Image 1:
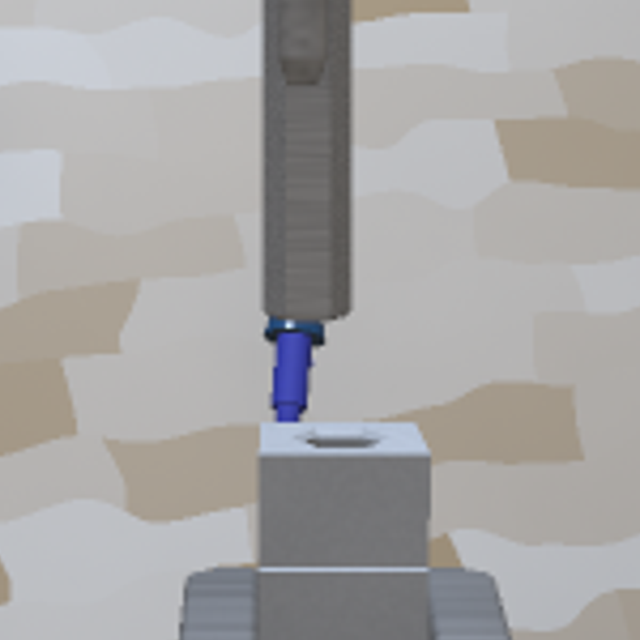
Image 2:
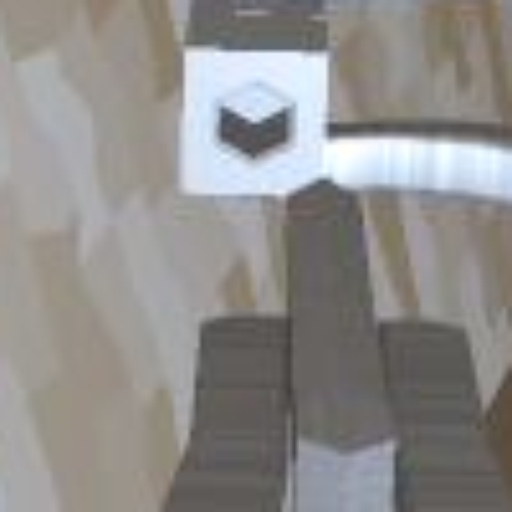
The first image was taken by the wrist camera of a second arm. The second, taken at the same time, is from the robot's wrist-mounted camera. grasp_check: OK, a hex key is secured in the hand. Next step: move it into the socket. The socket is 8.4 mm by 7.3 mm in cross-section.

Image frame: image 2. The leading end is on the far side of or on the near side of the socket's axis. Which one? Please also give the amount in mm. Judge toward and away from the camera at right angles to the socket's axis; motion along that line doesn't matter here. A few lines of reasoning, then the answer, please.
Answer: Image 2: leading end at (322, 212), socket at (254, 123)
Image 1: leading end at (307, 317), socket at (341, 437)
Let g be the gap along the axis, d the offset away from image 2's camera, and s the offset to the right in image 2
s ≈ 6.6 mm
In image 2 it looks 8.2 mm out along the axis: 0.4 g + 0.92 d - 0.04 s = 8.2
In image 1 it looks 11.0 mm out along the axis: 0.98 g - 0.02 d - 0.2 s = 11.0
Solving: g = 12.6 mm, d = 3.7 mm
Answer: Far side, 3.7 mm
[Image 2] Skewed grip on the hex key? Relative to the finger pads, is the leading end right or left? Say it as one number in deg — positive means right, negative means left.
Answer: -1
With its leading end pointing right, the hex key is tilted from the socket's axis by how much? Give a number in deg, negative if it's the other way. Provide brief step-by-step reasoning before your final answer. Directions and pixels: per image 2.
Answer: Leading end at (322, 212)
30 mm back along its center line: (335, 382)
If it were straight, that would be at (331, 382)
The difference has a component of 4.0 px right
At about 12.63 px/mm, that's 4.0 / 12.63 = 0.3 mm
Its back end leans asin(0.3 / 30) = 1° that way, so its leading end points left
Answer: -1
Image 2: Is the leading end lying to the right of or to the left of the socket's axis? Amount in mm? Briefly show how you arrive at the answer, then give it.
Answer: Leading end at (322, 212), socket at (254, 123)
Gap along the axis ≈ 12.7 mm
Pushed straight in, it lands at (319, 157)
Its miss has a component of 64.8 px right
Scale that way ≈ 9.76 px/mm
Offset = 64.8 / 9.76 = 6.6 mm
Answer: Right, 6.6 mm
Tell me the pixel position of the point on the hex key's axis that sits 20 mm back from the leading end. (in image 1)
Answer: (307, 100)
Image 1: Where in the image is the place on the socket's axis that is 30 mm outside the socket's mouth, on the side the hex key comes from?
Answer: (342, 130)
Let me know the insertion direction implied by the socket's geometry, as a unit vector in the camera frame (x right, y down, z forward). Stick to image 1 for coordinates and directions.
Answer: [0.00, 1.00, 0.06]
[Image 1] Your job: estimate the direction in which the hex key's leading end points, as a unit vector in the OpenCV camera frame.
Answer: [0.00, 1.00, 0.07]
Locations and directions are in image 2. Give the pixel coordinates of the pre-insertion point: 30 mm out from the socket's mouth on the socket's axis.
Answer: (249, 263)
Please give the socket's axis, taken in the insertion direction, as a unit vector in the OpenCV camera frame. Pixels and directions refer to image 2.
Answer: [0.00, -0.28, 0.96]
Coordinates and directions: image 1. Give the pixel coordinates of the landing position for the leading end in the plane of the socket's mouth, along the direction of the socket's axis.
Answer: (307, 452)
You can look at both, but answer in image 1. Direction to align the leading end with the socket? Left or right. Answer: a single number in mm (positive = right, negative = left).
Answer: 3.2
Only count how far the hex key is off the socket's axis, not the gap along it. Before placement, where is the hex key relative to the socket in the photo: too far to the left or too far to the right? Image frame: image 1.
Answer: It's too far to the left.
